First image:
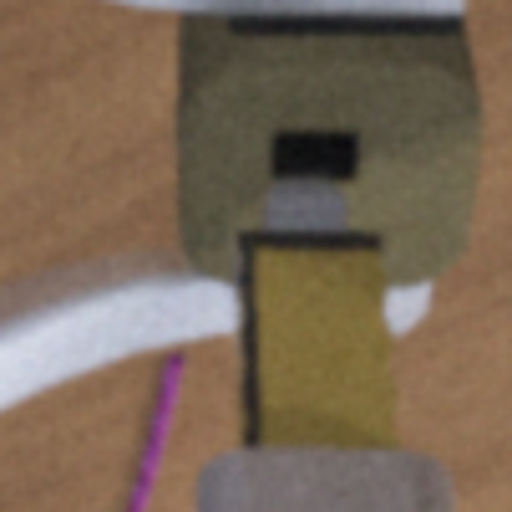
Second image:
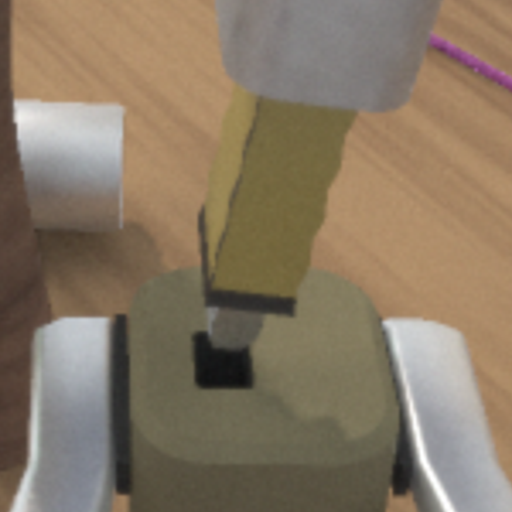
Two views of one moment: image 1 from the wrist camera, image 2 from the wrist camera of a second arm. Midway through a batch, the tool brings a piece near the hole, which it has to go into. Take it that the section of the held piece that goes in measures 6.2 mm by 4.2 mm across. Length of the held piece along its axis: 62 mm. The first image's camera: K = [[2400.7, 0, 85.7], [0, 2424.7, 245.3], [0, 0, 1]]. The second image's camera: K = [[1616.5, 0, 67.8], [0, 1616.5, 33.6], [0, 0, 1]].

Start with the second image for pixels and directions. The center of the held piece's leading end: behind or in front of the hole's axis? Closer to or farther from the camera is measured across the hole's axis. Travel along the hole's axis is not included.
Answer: In front
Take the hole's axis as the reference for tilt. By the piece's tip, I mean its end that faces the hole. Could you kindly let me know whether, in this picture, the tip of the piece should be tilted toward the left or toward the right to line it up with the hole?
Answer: The tip should be tilted toward the right.
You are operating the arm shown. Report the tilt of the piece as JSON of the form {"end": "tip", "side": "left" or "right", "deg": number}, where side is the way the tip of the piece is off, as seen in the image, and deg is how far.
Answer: {"end": "tip", "side": "left", "deg": 9}
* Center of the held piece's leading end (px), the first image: [302, 187]
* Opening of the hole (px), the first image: [315, 156]
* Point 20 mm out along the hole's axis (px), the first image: [332, 322]
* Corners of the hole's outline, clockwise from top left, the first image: [272, 130], [361, 130], [357, 182], [269, 181]
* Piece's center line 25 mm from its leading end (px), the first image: [316, 444]
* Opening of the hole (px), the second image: [222, 359]
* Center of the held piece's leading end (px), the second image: [224, 334]
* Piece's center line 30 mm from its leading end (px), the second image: [306, 44]
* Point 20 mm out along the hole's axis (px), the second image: [235, 178]
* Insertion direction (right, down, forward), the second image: [0.00, 0.84, 0.55]
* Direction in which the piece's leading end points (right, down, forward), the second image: [-0.15, 0.82, 0.55]
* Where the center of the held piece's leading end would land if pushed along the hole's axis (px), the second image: [222, 370]
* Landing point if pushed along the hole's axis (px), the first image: [299, 155]
